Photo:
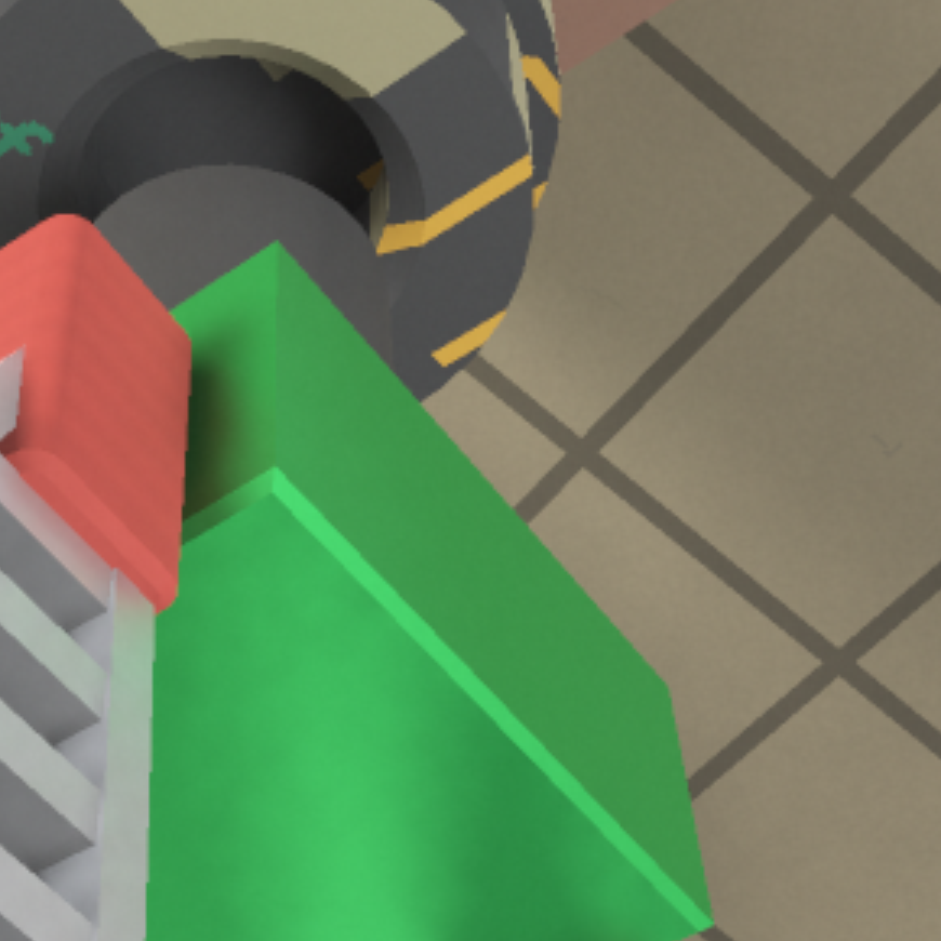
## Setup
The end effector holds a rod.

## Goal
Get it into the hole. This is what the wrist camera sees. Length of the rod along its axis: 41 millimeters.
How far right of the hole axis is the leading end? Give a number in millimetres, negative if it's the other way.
0.3

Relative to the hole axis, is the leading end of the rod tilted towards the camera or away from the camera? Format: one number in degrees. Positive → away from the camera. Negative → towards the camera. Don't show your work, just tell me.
1

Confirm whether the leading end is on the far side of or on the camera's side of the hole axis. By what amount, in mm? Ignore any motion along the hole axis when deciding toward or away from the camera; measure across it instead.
far side, 0.8 mm

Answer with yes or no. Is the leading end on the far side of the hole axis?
yes

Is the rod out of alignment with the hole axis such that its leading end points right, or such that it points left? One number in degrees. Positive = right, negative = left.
-2
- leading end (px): (226, 309)
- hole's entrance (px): (230, 218)
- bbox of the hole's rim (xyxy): [73, 73, 388, 348]
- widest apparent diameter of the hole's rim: 316 px
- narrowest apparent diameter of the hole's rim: 272 px
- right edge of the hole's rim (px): (387, 235)
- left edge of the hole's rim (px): (73, 201)
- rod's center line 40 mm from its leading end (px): (204, 870)
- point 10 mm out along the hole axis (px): (219, 321)
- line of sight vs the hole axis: 32°
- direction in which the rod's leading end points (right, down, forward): [0.03, -0.69, 0.73]
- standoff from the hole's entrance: 7.7 mm
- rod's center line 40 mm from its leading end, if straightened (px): (167, 880)
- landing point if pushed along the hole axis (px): (234, 231)
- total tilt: 2°
